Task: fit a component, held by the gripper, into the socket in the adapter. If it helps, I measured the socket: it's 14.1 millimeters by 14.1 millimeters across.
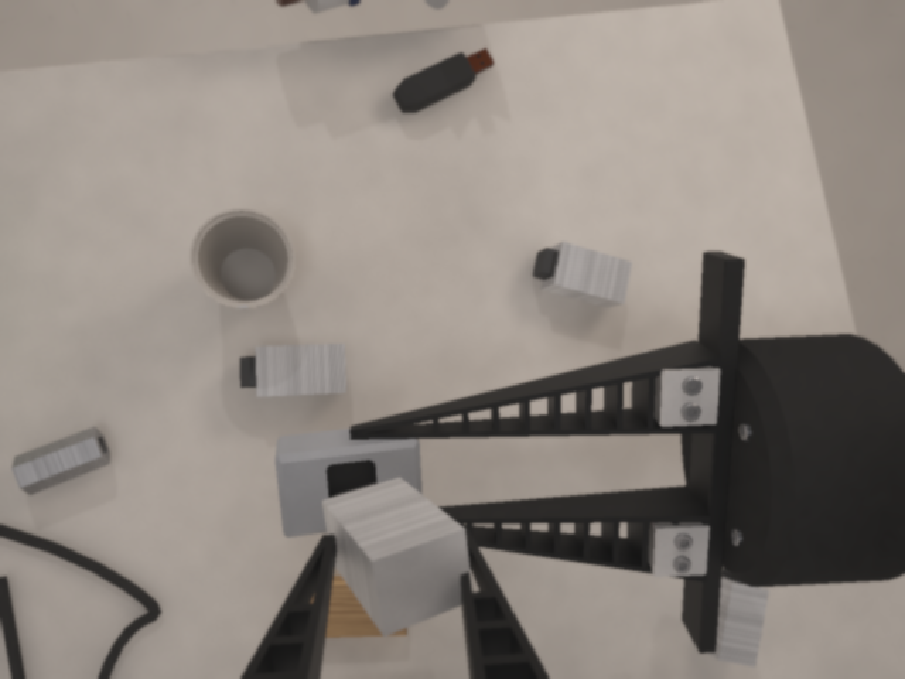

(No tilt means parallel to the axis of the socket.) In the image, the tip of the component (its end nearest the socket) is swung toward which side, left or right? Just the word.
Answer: left
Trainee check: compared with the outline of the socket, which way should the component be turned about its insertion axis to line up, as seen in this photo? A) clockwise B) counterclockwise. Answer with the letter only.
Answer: A
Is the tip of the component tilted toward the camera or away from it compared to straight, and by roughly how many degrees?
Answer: Away from the camera, 5°
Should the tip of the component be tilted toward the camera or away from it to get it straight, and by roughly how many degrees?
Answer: Toward the camera, 5°
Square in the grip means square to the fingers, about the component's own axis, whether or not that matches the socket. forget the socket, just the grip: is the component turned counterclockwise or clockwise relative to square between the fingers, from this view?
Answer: counterclockwise
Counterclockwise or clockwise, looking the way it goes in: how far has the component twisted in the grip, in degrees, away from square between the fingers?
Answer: counterclockwise, 5 degrees
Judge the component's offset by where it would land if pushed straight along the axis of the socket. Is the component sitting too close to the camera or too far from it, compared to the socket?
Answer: Too close
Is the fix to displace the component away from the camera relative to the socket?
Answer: Yes
